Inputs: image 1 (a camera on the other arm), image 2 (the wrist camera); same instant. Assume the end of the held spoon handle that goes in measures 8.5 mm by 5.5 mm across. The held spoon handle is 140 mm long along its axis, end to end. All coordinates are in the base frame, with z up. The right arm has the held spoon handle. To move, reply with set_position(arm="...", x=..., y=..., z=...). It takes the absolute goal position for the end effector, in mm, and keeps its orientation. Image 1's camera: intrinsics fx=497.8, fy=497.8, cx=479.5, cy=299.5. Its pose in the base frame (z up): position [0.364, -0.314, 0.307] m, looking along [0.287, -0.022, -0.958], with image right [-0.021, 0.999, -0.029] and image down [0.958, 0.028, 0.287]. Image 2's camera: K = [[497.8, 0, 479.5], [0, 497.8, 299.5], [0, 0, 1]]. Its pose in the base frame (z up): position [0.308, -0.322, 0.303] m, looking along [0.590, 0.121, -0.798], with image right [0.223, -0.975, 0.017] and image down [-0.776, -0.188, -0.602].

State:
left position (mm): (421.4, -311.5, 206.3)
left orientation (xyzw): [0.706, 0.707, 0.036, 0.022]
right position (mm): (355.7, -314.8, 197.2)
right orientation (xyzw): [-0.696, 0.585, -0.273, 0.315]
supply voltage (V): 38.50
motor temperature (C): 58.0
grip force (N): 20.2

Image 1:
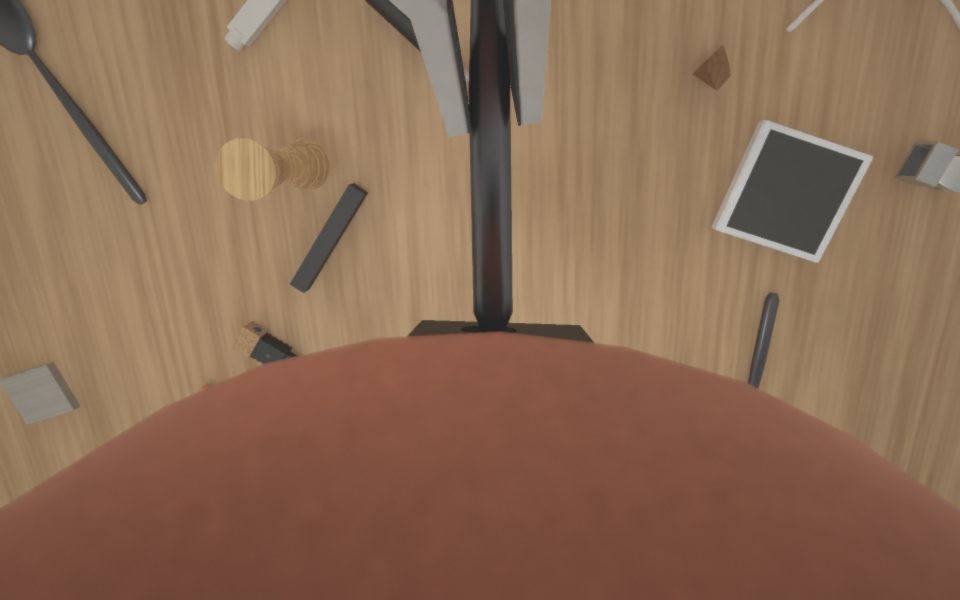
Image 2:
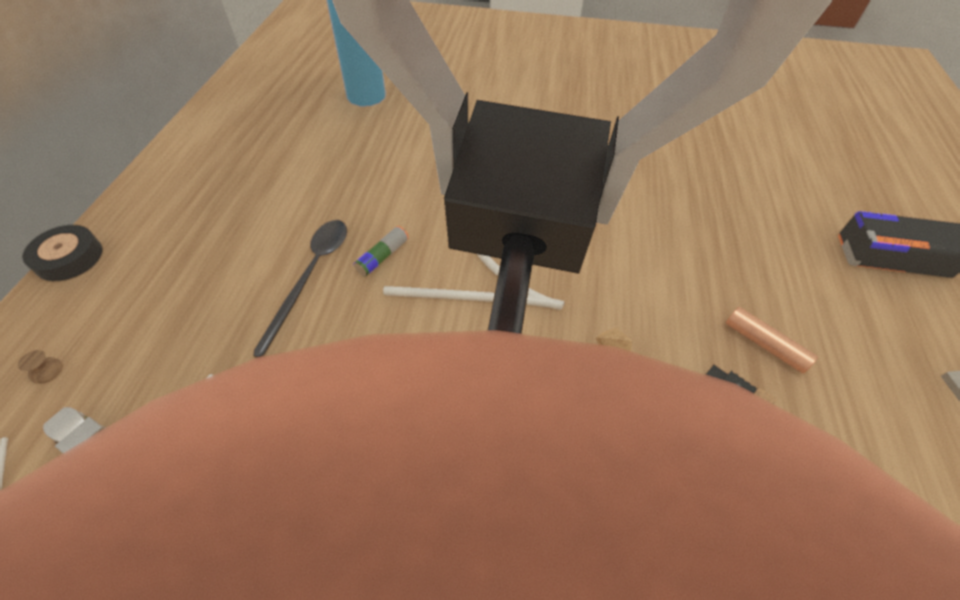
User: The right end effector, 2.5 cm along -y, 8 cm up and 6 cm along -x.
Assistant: set_position(arm="right", x=295.7, y=-339.8, z=277.2)
